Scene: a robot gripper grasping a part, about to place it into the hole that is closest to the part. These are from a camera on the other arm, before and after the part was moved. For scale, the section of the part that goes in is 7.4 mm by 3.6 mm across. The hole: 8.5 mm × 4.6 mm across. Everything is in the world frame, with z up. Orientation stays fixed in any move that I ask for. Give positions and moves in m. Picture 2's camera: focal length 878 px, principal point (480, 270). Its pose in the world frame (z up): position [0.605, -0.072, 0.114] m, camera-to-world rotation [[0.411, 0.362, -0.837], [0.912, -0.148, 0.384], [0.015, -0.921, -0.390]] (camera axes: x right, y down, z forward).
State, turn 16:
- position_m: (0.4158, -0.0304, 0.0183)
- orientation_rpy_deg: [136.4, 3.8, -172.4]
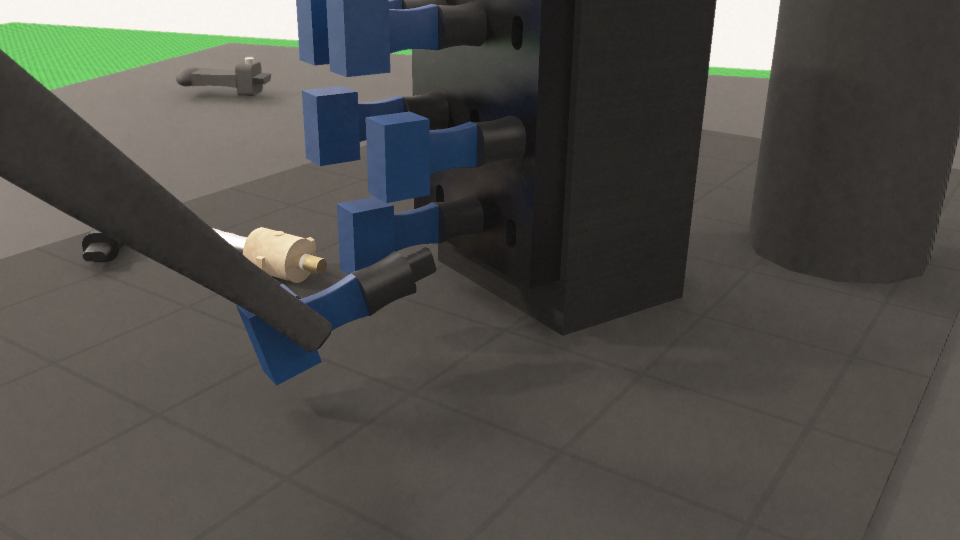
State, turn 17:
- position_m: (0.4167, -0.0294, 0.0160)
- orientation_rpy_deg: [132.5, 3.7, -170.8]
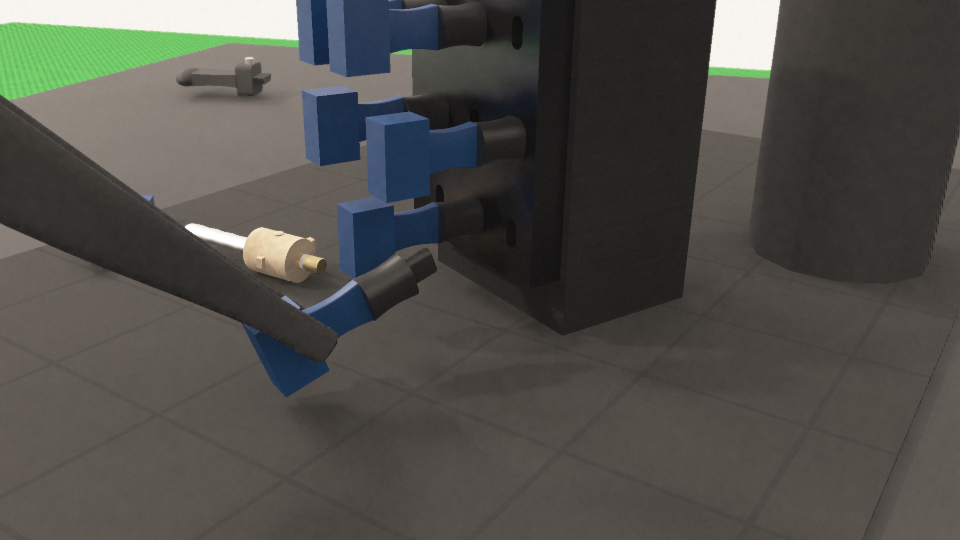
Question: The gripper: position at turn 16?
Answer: (0.4158, -0.0304, 0.0183)
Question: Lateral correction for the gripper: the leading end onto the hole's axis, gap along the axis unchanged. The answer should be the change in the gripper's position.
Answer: (-0.0026, -0.0005, 0.0006)
